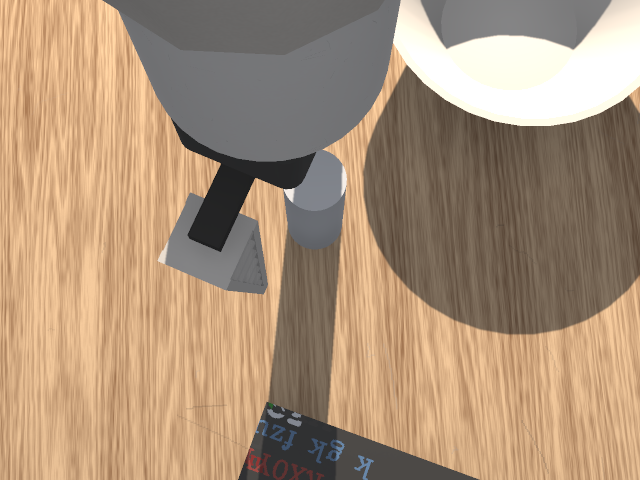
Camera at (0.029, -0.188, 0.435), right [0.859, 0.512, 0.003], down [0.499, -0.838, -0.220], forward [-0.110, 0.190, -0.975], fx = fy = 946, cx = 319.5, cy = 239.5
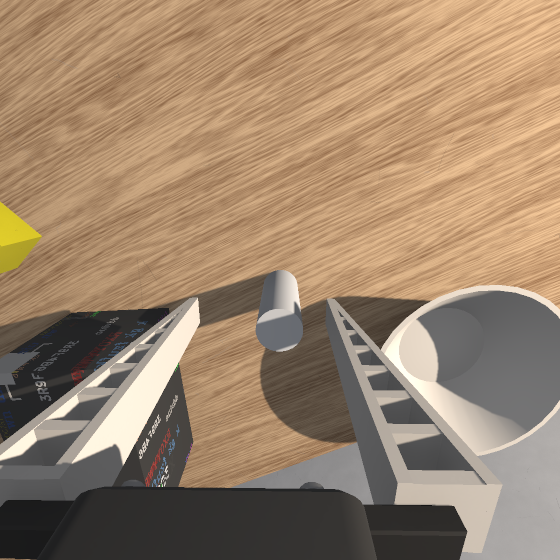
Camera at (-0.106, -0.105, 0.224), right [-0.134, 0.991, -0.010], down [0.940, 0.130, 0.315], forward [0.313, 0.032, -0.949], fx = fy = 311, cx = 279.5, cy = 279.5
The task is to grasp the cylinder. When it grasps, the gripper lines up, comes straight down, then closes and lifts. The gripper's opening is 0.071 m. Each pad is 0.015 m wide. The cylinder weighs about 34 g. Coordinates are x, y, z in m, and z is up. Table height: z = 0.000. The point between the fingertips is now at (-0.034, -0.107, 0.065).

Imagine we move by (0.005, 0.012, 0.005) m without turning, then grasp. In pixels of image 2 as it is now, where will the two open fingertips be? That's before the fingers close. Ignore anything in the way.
(218, 323) and (347, 324)

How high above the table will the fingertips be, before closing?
0.069 m

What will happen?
It's held firmly, and lifts cleanly.

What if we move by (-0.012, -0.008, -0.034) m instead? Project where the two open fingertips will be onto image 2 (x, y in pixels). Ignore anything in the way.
(200, 270) and (310, 271)

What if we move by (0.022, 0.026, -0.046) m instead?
(249, 317) and (347, 317)

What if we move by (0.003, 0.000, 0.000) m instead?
(198, 314) and (325, 315)
